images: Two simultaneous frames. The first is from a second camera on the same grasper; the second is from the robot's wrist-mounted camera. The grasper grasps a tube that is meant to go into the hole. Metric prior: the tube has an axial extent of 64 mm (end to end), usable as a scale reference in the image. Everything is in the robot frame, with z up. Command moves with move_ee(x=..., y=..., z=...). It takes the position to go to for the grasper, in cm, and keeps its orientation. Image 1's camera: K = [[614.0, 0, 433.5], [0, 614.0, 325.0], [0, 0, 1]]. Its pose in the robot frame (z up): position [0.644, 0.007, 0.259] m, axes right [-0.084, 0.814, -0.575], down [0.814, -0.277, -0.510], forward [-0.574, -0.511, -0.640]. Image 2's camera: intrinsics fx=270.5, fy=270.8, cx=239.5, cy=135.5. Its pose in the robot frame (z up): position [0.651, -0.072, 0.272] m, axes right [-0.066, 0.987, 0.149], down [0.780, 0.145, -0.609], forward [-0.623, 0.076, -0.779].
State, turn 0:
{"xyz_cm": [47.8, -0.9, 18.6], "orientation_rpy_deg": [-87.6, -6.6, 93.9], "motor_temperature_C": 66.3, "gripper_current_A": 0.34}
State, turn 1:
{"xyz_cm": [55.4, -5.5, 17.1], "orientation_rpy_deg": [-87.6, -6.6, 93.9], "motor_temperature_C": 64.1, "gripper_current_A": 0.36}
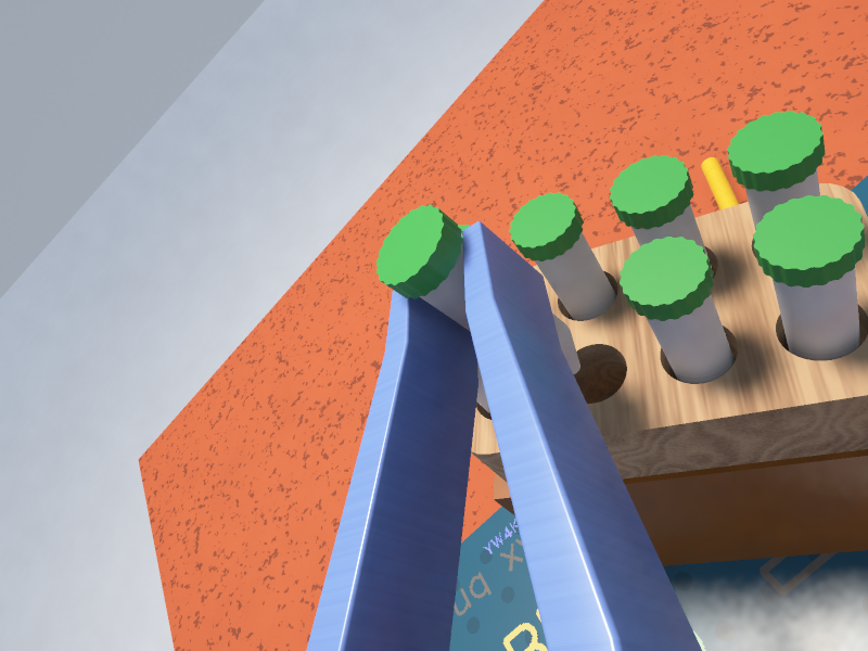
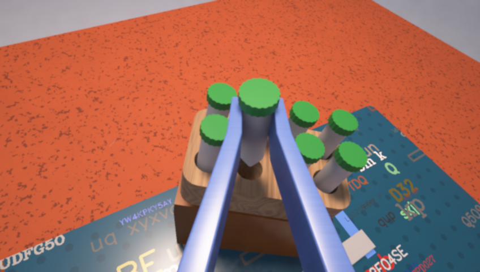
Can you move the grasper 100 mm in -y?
move_ee(x=55.4, y=-15.5, z=17.1)
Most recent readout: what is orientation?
[-87.6, -6.6, 93.9]
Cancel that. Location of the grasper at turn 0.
[47.8, -0.9, 18.6]
